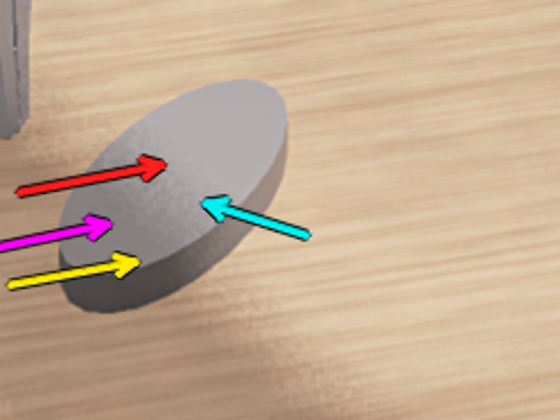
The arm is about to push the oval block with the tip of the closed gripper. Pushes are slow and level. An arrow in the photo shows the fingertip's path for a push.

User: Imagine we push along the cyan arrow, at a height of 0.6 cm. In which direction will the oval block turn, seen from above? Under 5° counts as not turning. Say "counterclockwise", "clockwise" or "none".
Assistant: none
